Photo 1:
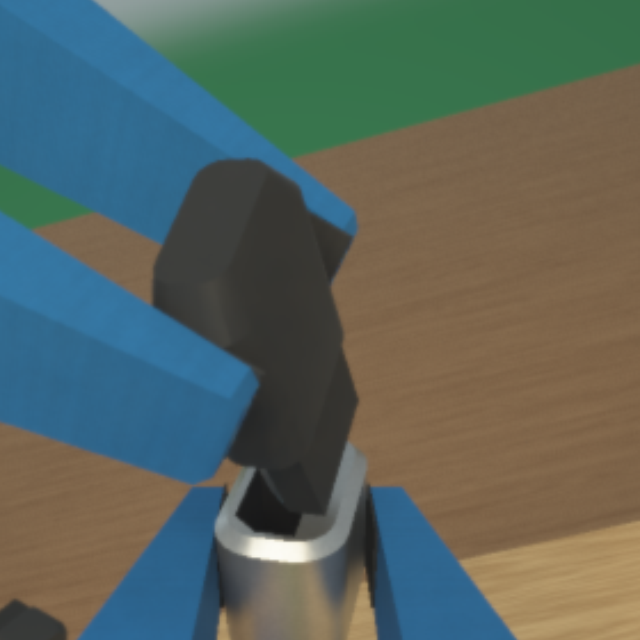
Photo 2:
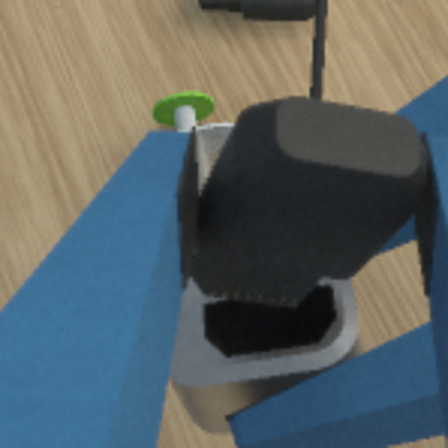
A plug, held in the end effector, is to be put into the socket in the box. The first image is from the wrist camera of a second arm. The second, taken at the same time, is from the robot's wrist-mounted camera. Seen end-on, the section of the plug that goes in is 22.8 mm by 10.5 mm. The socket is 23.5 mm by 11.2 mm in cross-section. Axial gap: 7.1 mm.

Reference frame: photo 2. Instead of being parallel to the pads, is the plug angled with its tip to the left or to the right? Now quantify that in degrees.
left, 18°
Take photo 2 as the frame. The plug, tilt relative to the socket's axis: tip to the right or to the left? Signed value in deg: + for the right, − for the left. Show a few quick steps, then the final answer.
Tip at (250, 274)
30 mm back along its center line: (304, 199)
If it were straight, that would be at (218, 178)
The difference has a component of 74.6 px to the right
At about 6.76 px/mm, that's 74.6 / 6.76 = 11.0 mm
Its back end leans asin(11.0 / 30) = 22° that way, so its tip points to the left
Final answer: -22
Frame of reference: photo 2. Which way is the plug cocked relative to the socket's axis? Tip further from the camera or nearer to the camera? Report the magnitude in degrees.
further, 14°
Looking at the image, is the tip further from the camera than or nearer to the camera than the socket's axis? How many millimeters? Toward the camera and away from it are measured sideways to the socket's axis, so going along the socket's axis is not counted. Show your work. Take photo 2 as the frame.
Photo 2: tip at (250, 274), socket at (270, 321)
Photo 1: tip at (313, 454), socket at (278, 490)
Let g be the gap along the axis, d the offset away from photo 2's camera, and s the offset to the right in photo 2
s ≈ -0.5 mm
In photo 2 it looks 8.8 mm out along the axis: 0.46 g + 0.89 d = 8.8
In photo 1 it looks 5.7 mm out along the axis: 0.81 g - 0.05 d - 0.59 s = 5.7
Solving: g = 7.1 mm, d = 6.2 mm
Final answer: further, 6.2 mm
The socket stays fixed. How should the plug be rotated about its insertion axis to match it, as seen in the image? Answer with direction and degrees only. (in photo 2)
counterclockwise 6 degrees
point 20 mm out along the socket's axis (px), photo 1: (272, 387)
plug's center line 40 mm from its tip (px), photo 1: (237, 278)
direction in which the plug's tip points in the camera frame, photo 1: [0.26, 0.47, 0.85]
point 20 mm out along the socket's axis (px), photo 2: (251, 266)
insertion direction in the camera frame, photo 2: [0.13, 0.52, 0.84]
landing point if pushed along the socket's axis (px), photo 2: (257, 293)
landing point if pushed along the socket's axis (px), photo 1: (314, 488)
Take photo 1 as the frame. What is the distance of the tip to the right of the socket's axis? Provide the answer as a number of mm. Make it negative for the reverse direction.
6.2
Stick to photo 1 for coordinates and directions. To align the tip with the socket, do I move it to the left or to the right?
left
